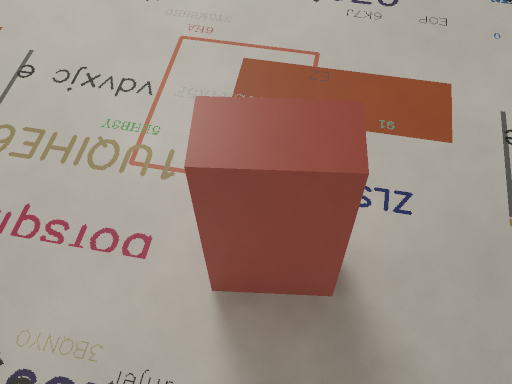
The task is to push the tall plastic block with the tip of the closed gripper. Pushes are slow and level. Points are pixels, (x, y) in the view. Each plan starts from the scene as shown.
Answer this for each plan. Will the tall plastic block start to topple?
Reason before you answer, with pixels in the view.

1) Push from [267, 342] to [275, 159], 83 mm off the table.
Center of mass: [274, 211]
The push is 83 mm up, and the edge of the base is 14 mm past the center of mass.
Tipping takes table friction over about 0.2, and most tables have more.
Answer: Yes.

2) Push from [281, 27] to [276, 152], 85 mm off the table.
Center of mass: [274, 211]
The push is 85 mm up, and the edge of the base is 14 mm past the center of mass.
Tipping takes table friction over about 0.2, and most tables have more.
Answer: Yes.

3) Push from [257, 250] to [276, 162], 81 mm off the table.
Center of mass: [274, 211]
The push is 81 mm up, and the edge of the base is 15 mm past the center of mass.
Tipping takes table friction over about 0.2, and most tables have more.
Answer: Yes.
